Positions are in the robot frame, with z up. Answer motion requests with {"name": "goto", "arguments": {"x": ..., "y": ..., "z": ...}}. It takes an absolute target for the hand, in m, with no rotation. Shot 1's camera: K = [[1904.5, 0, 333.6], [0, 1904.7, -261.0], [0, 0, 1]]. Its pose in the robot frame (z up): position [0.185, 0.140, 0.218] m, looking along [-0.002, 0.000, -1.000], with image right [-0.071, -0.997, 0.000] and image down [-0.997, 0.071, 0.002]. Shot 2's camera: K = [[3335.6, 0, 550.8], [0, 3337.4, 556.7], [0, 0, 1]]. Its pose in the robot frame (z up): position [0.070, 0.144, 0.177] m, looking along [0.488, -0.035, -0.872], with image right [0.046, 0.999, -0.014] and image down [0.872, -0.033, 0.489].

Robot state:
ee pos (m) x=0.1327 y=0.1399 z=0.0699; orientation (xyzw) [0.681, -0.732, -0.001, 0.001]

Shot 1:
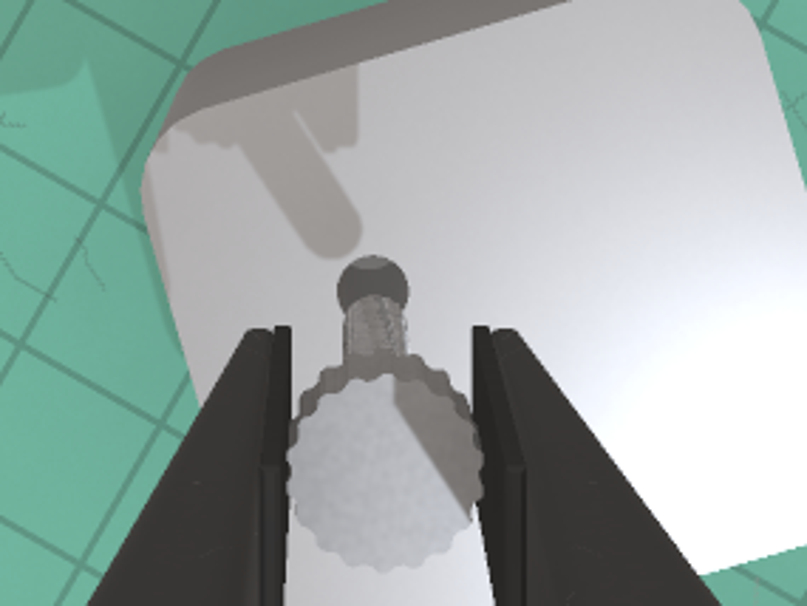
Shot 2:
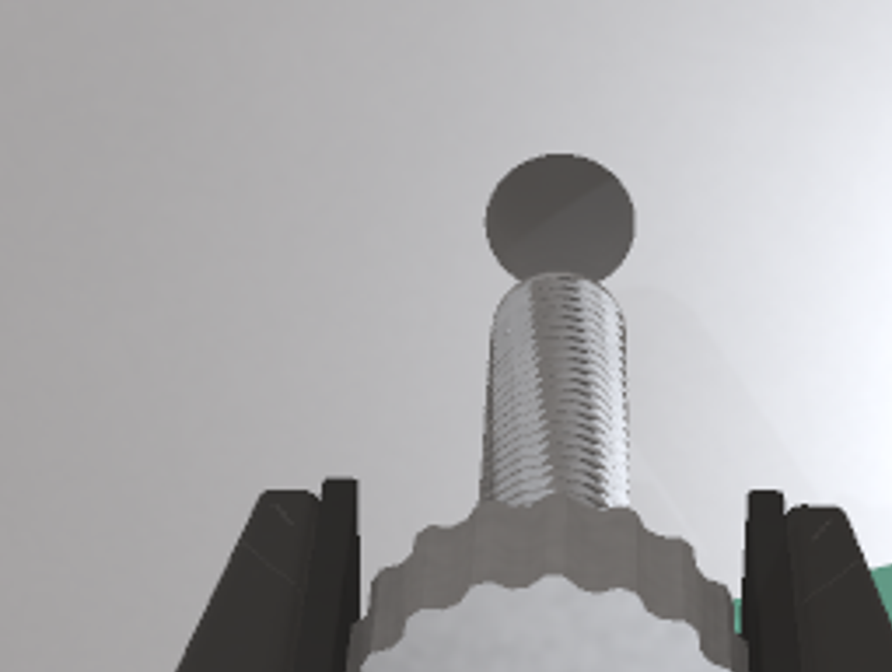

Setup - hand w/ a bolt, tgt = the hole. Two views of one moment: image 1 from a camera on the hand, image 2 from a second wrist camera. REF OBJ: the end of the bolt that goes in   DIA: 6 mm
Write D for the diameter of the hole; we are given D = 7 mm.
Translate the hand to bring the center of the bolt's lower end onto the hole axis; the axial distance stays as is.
{"name": "goto", "arguments": {"x": 0.1326, "y": 0.1398, "z": 0.0699}}
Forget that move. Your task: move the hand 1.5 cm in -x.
{"name": "goto", "arguments": {"x": 0.1177, "y": 0.1399, "z": 0.0699}}
